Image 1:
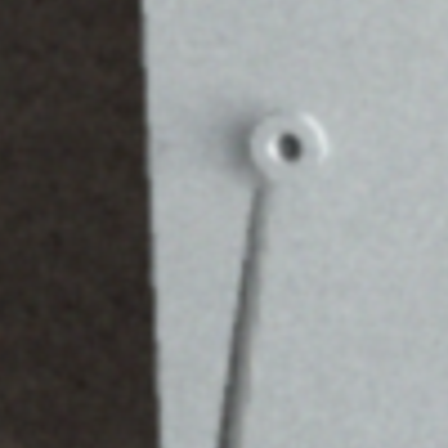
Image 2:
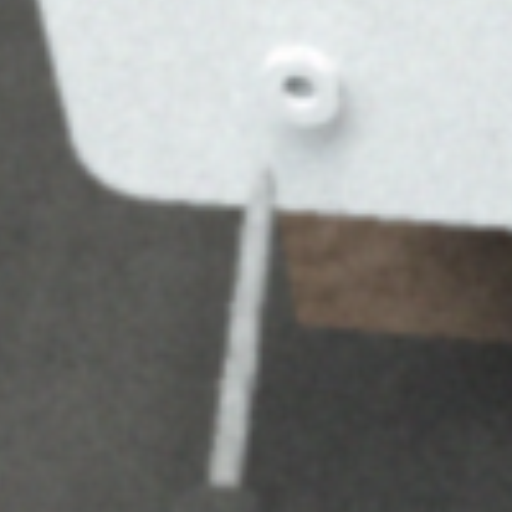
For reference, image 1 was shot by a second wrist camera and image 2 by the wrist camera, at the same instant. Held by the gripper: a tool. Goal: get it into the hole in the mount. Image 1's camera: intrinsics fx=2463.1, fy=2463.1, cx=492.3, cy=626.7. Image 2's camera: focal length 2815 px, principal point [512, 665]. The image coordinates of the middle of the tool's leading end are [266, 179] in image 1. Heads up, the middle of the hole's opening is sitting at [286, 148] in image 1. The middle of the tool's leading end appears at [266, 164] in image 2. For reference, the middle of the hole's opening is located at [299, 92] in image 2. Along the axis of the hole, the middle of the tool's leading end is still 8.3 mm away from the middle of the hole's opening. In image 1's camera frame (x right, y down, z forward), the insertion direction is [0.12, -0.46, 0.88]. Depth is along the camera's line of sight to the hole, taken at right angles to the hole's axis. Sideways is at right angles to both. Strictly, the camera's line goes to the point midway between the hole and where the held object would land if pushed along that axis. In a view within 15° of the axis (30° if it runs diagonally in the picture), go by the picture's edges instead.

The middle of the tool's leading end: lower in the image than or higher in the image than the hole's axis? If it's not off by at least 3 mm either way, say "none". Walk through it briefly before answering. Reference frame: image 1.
Tip at [266, 179], hole at [286, 148]
Gap along the axis ≈ 8.3 mm
Pushed straight in, it lands at [287, 148]
Its miss has a component of 0.1 px toward the top of the picture
Scale that way ≈ 12.09 px/mm
Offset = 0.1 / 12.09 = 0.0 mm
=> none
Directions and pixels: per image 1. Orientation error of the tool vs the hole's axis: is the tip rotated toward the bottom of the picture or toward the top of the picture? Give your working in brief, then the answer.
Tip at [266, 179]
30 mm back along its center line: [236, 403]
If it were straight, that would be at [176, 310]
The difference has a component of 95.7 px toward the bottom of the picture
At about 13.84 px/mm, that's 95.7 / 13.84 = 6.9 mm
Its rear end leans asin(6.9 / 30) = 13° that way, so its tip points toward the top of the picture
=> Up
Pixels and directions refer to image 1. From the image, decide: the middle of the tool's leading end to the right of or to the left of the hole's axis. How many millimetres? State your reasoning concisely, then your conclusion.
Tip at [266, 179], hole at [286, 148]
Gap along the axis ≈ 8.3 mm
Pushed straight in, it lands at [287, 148]
Its miss has a component of 0.9 px right
Scale that way ≈ 12.17 px/mm
Offset = 0.9 / 12.17 = 0.1 mm
=> Right, 0.1 mm
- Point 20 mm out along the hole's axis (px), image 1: [233, 225]
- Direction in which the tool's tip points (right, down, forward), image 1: [0.00, -0.65, 0.76]
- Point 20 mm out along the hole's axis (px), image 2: [217, 275]
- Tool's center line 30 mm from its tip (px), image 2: [233, 421]
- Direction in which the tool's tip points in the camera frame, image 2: [0.00, -0.65, 0.76]
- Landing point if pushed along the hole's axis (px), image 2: [299, 91]
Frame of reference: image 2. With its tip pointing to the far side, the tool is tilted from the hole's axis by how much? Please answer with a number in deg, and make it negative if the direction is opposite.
12
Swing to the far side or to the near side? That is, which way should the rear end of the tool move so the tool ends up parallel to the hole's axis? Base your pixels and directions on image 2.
Far side
